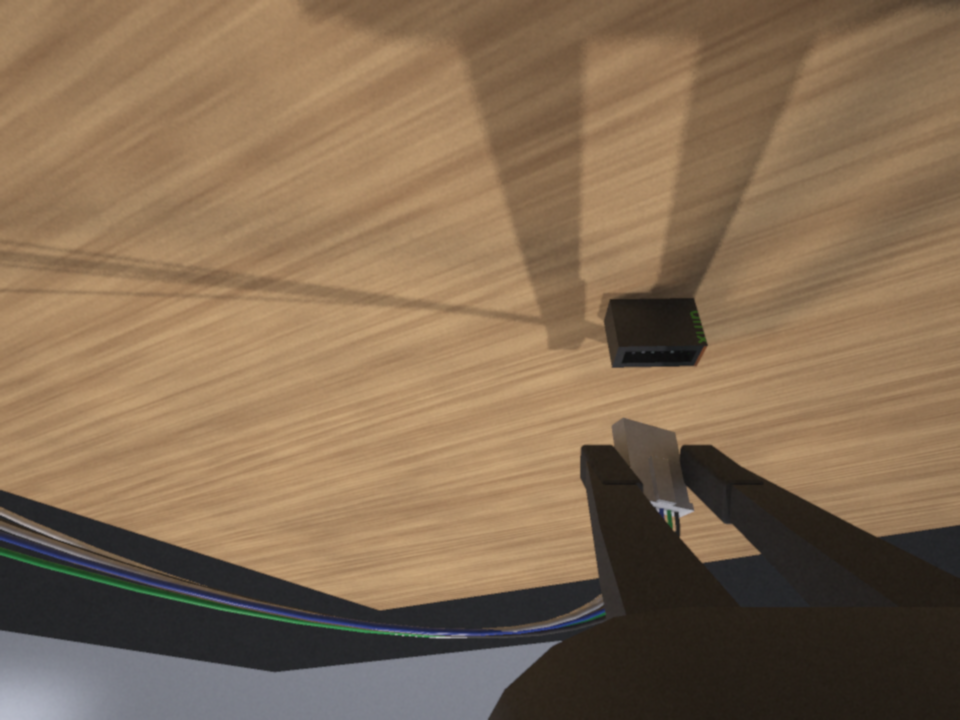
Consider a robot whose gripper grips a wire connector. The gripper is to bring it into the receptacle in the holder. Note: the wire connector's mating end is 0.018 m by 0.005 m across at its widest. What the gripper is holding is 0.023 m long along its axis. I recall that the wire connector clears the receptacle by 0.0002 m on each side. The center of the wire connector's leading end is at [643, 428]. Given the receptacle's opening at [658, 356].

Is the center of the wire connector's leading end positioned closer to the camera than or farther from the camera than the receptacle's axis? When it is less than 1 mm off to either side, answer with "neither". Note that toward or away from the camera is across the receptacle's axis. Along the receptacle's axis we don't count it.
farther
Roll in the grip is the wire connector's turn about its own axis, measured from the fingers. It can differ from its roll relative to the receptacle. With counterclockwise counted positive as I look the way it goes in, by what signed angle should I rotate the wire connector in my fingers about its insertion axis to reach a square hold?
27°
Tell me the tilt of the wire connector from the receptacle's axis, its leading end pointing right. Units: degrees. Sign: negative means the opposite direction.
+1
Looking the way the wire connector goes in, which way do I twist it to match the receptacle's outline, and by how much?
Counterclockwise, 27°
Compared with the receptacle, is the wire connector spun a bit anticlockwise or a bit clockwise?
clockwise
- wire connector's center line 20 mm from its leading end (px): [655, 498]
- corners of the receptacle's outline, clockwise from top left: [625, 351], [697, 350], [691, 362], [621, 363]
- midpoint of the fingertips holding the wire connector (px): [646, 462]
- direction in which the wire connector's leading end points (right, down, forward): [0.00, -0.82, 0.57]
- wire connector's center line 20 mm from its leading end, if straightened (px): [657, 498]
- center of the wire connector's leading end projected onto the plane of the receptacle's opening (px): [636, 393]
